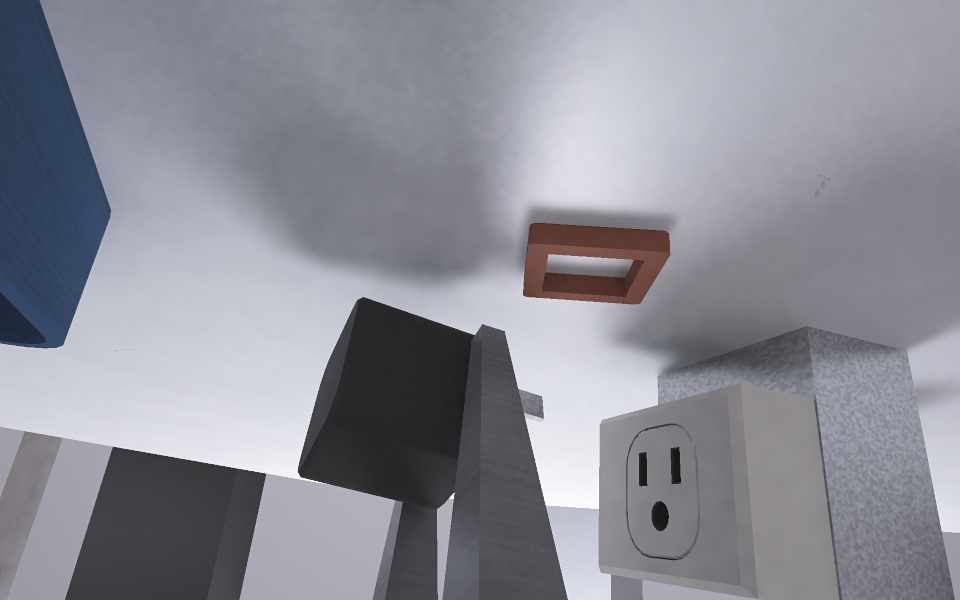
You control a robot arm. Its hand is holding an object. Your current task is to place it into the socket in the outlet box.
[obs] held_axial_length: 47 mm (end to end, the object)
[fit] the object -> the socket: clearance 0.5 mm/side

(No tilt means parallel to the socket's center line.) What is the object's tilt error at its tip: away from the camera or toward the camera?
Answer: The tip is off by 2° away from the camera.
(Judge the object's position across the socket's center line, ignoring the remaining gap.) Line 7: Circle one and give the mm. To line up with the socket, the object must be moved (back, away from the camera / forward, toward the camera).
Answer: Forward, toward the camera, 3.7 mm
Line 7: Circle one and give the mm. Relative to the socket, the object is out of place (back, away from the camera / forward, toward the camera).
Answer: Back, away from the camera, 3.7 mm
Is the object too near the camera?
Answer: No
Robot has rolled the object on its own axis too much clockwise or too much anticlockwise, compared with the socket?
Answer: anticlockwise
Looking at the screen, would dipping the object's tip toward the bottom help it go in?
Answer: No
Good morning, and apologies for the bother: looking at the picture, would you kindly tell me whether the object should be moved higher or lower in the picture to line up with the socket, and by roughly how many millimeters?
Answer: Lower, by 6.5 mm
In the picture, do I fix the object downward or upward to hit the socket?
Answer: Fix it downward in the picture.
